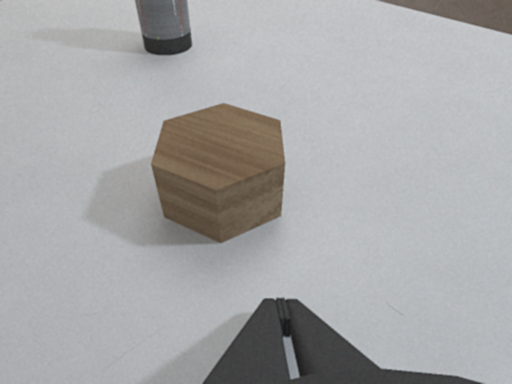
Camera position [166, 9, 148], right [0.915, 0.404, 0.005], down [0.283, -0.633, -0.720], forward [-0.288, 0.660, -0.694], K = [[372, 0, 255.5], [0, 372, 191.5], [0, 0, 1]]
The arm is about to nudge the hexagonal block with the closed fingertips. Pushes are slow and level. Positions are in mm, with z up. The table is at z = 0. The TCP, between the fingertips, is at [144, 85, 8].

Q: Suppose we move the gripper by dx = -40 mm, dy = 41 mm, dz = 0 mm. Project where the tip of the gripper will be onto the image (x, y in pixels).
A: [236, 210]

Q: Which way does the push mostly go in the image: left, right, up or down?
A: up

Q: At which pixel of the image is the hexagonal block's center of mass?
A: [222, 168]

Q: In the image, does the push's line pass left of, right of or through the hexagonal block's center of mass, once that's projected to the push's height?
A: Through it

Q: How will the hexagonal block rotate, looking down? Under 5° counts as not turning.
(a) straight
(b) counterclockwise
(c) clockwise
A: a
